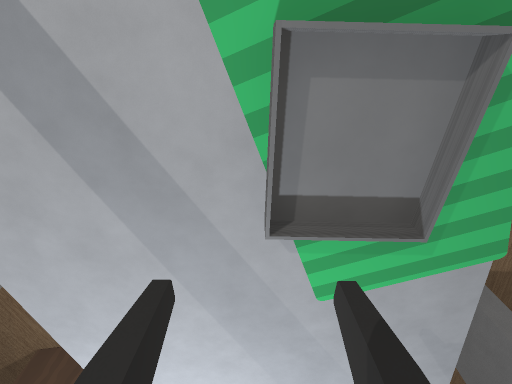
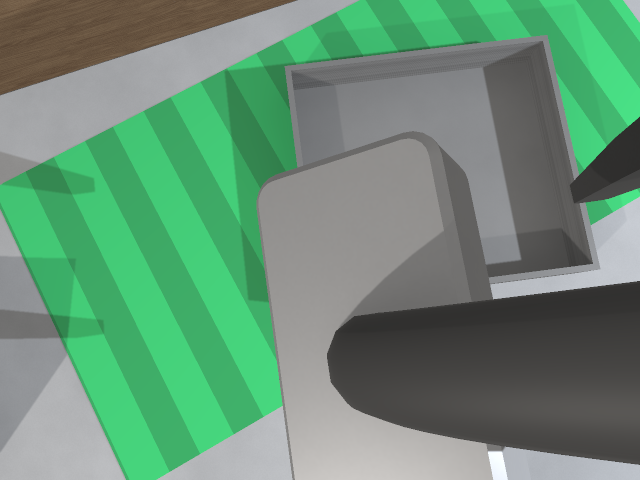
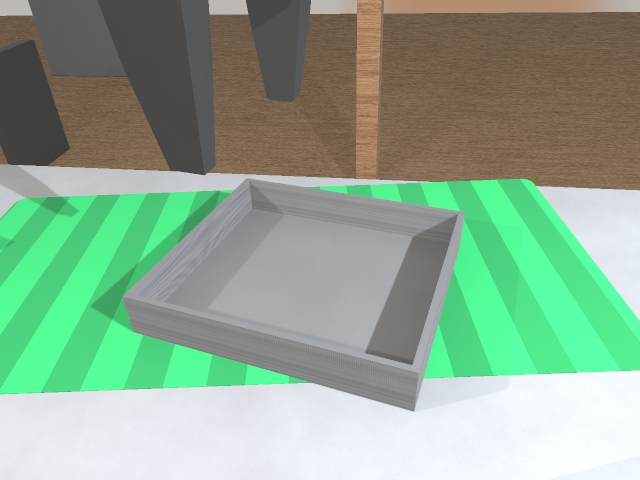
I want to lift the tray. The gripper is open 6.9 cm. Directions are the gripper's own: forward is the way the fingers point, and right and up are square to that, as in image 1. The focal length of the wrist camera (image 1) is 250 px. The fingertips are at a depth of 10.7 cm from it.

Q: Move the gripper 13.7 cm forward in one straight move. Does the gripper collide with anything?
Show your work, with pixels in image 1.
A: Path of the gripper's tip: (254, 289) to (255, 164)
Height above the table: 15.6 cm to 1.9 cm
Nothing is in the way.
Answer: No.

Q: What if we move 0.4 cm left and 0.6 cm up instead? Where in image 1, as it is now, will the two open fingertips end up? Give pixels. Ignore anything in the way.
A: (160, 279) and (326, 280)

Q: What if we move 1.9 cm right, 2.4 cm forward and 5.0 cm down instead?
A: (229, 312) and (342, 313)
